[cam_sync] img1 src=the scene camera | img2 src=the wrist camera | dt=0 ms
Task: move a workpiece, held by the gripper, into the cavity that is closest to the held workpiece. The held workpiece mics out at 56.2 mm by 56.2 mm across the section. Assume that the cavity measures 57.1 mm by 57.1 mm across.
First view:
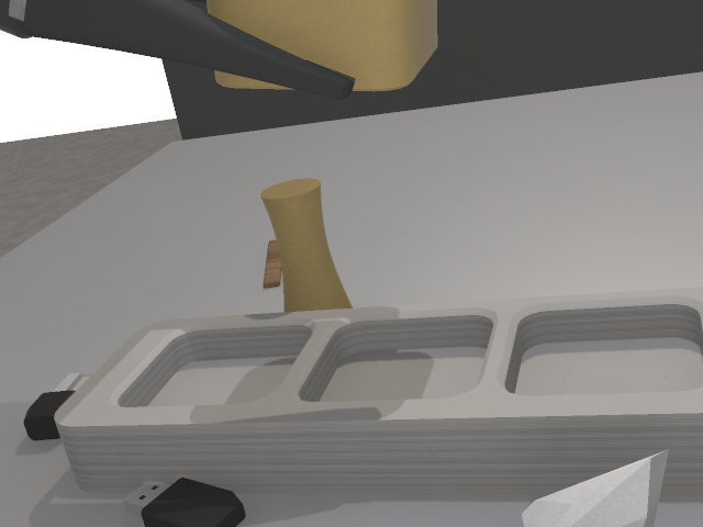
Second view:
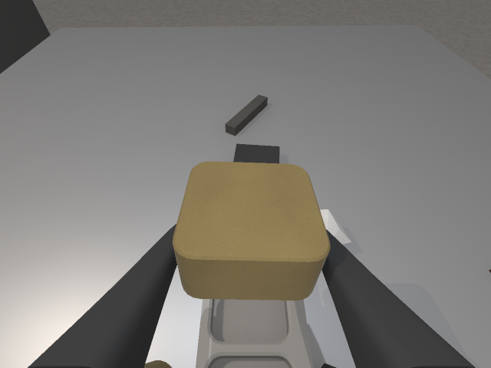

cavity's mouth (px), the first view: [398, 351]
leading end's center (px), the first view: [331, 64]
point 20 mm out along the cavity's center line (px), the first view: [387, 296]
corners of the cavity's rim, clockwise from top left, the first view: [339, 317], [495, 308], [471, 394], [289, 399]
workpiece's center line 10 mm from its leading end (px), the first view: [329, 30]
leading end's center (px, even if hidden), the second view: [247, 243]
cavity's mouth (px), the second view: [249, 298]
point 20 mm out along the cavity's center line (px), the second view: [249, 289]
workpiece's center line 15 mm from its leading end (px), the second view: [249, 222]
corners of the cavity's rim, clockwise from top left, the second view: [215, 263], [282, 263], [290, 341], [208, 341]
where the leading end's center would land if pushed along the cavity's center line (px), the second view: [246, 304]
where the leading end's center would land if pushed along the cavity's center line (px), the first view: [386, 349]
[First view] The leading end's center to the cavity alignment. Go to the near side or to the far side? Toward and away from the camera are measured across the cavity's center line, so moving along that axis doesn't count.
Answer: near side
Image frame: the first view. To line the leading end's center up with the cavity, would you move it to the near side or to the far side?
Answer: near side
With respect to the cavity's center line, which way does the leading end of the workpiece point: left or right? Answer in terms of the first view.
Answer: left
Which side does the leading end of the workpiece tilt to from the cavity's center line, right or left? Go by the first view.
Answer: left
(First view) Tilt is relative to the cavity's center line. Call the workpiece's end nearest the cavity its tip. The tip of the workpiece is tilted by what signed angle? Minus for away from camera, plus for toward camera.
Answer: -5°
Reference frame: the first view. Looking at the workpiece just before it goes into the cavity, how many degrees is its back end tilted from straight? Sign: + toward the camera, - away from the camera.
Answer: +5°
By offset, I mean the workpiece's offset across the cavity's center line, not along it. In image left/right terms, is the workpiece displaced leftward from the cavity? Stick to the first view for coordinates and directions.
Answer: Yes
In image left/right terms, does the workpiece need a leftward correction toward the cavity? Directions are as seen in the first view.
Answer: No
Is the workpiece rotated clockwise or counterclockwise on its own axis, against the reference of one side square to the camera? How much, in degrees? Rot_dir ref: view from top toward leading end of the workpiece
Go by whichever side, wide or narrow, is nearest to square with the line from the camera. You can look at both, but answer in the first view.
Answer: clockwise, 17 degrees
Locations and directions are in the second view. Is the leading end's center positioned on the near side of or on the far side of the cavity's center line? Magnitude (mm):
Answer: near side, 4.3 mm
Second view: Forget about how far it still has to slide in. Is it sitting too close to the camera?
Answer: Yes
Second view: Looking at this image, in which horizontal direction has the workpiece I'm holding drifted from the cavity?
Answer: To the left.
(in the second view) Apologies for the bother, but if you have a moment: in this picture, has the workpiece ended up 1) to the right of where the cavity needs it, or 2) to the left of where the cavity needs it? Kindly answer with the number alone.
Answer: 2
